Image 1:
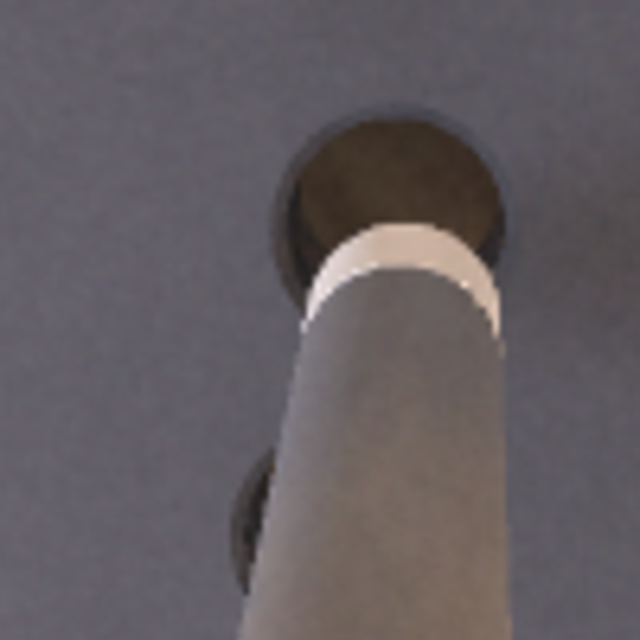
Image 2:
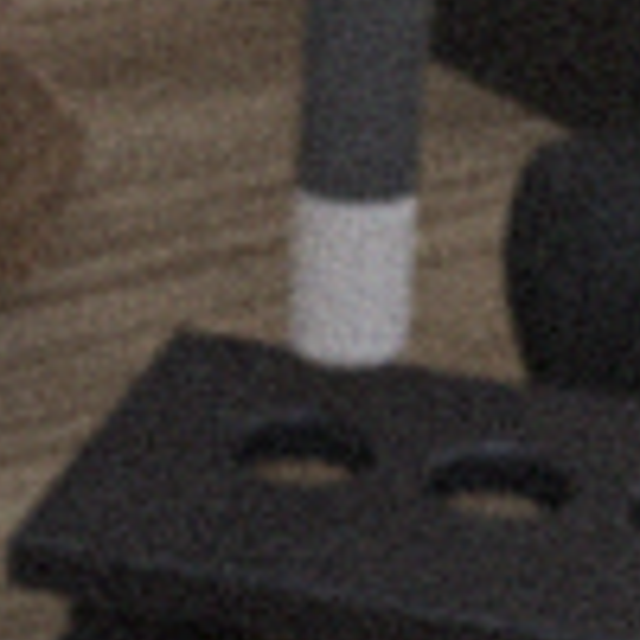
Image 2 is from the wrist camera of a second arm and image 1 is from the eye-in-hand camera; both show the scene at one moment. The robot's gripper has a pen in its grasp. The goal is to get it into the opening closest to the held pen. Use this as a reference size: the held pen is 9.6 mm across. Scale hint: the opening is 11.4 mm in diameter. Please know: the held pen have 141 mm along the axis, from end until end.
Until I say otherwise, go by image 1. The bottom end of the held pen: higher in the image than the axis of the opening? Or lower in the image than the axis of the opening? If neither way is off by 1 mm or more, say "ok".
lower
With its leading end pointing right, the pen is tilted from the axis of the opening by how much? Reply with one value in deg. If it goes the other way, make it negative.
0
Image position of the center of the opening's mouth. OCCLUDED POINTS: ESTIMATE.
x=395, y=231
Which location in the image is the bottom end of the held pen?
x=404, y=316
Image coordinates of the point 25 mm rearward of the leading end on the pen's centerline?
x=395, y=411
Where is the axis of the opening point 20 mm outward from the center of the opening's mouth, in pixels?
x=388, y=295
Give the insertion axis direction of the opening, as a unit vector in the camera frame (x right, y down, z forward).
[0.02, -0.34, 0.94]
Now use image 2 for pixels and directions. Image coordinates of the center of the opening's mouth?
x=303, y=444
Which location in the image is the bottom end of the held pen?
x=346, y=349
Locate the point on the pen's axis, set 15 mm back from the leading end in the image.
x=357, y=171
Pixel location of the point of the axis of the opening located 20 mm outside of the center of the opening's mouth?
x=315, y=213
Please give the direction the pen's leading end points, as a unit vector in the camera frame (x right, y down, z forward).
[-0.06, 0.89, 0.44]
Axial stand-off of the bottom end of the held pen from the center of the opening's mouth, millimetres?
8.5 mm
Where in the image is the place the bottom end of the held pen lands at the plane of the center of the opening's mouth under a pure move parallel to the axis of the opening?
x=340, y=445
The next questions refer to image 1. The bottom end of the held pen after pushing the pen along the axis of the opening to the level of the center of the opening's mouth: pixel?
x=406, y=288
